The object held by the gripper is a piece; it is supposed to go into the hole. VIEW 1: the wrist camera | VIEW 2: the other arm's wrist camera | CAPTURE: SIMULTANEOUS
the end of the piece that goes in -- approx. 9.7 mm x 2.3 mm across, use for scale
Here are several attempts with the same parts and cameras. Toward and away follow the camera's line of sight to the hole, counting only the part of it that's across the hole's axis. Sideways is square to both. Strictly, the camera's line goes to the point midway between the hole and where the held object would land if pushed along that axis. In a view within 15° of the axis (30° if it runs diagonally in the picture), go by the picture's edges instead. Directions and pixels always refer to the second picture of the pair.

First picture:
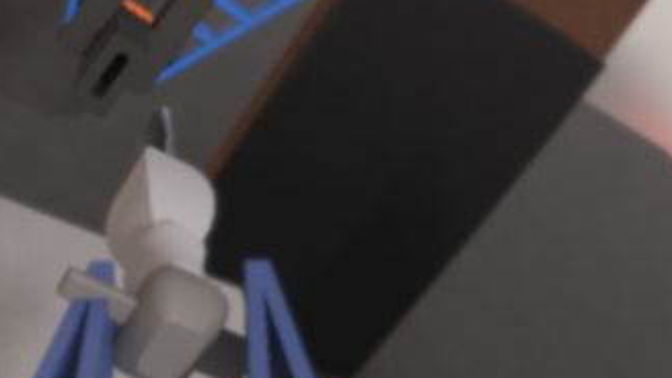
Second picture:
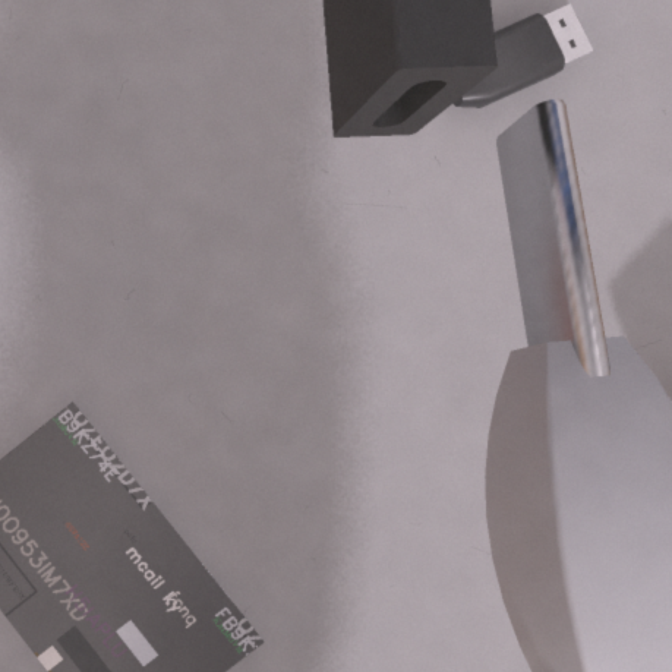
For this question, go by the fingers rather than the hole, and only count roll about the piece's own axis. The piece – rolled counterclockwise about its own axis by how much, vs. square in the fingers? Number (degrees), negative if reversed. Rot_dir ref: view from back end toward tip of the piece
-30
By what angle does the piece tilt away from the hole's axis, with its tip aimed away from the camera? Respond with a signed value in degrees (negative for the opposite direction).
0
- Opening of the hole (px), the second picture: (407, 105)

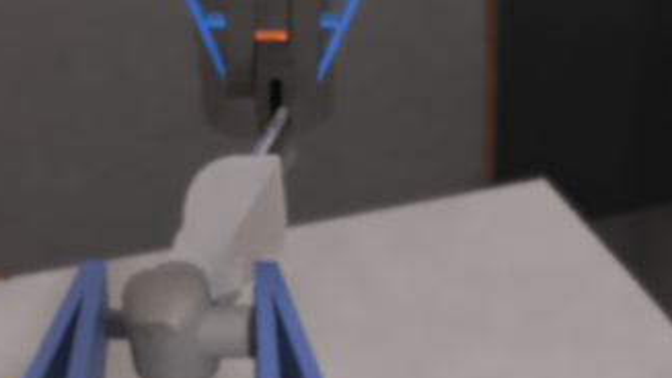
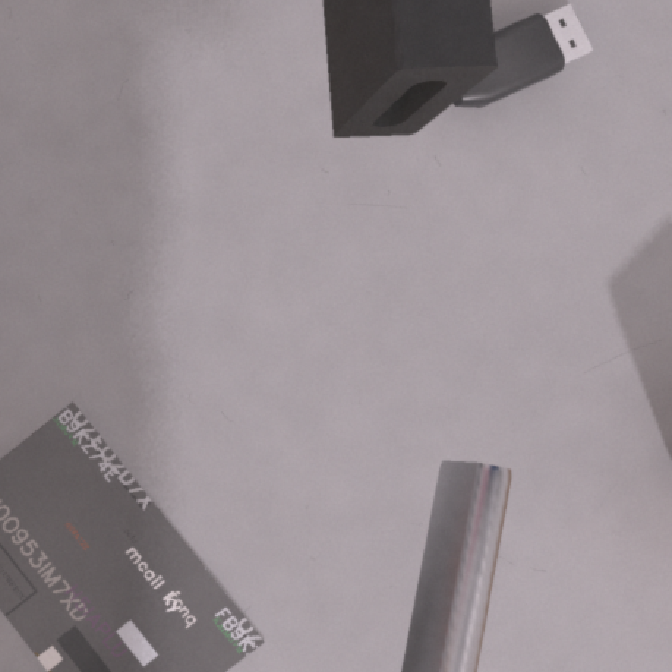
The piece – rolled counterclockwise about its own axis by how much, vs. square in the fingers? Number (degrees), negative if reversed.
8
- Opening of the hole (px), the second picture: (407, 105)

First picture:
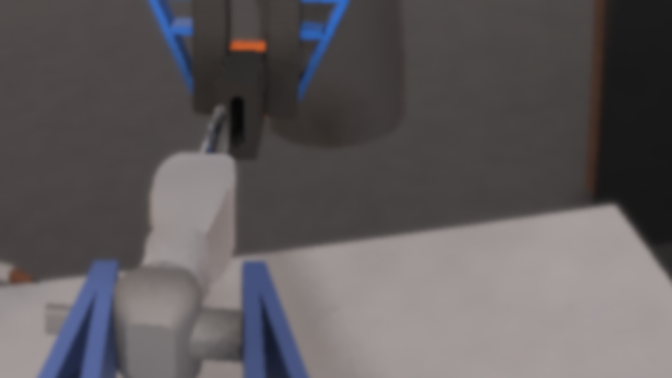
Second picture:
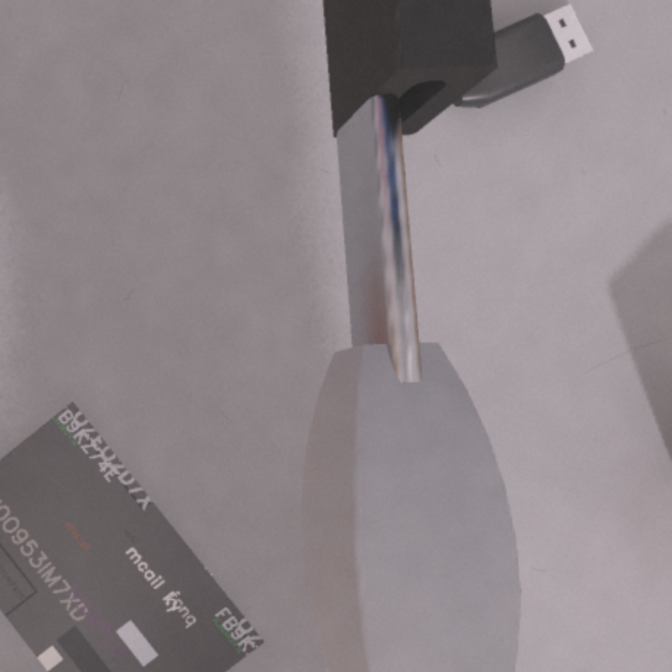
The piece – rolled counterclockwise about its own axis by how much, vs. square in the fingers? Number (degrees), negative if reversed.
0
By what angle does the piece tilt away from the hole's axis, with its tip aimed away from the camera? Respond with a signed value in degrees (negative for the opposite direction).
0
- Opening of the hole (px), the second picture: (407, 105)
